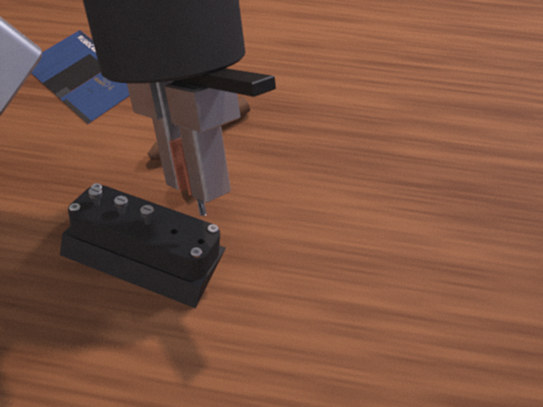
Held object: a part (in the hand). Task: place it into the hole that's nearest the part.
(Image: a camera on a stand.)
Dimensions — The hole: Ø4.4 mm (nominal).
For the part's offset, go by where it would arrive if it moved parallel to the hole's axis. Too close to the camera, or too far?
Too far.

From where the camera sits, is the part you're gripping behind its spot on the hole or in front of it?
Behind

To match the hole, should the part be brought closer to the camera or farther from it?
Closer

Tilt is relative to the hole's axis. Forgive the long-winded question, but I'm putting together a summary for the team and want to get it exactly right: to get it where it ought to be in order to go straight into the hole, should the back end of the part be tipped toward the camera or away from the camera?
Toward

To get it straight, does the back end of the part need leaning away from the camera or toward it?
Toward the camera

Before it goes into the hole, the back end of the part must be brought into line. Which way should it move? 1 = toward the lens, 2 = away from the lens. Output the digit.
1

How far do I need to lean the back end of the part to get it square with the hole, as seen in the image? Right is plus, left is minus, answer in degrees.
12°

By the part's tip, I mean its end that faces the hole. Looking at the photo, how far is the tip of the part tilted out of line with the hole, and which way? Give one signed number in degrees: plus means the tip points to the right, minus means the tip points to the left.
12°

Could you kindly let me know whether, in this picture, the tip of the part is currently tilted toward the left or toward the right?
The tip is tilted toward the right.
